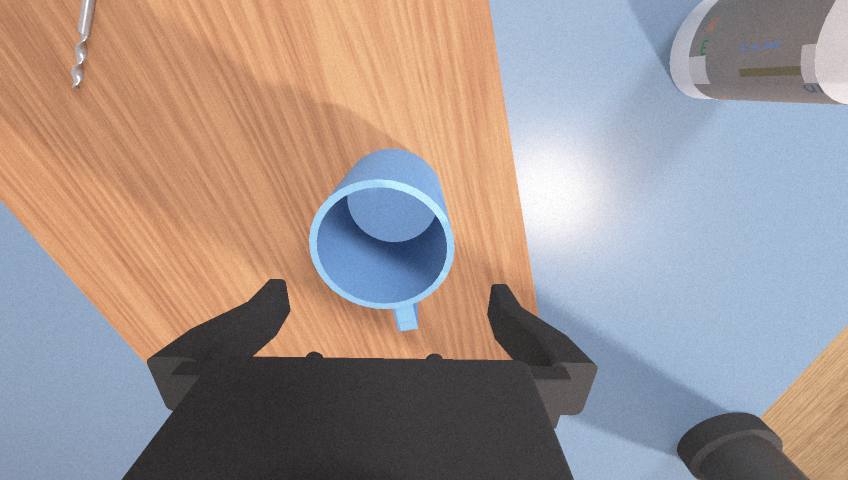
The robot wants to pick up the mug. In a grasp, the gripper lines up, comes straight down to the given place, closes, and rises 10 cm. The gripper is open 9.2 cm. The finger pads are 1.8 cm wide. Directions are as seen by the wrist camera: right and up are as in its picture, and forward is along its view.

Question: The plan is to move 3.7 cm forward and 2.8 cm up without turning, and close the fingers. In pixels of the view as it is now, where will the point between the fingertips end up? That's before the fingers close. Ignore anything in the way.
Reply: [396, 237]

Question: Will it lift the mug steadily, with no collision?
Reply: Yes.

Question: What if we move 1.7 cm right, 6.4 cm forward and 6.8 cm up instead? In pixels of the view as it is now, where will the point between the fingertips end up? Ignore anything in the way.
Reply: [426, 178]

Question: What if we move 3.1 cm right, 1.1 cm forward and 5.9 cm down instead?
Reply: [455, 414]

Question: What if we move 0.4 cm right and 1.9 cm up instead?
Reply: [398, 257]
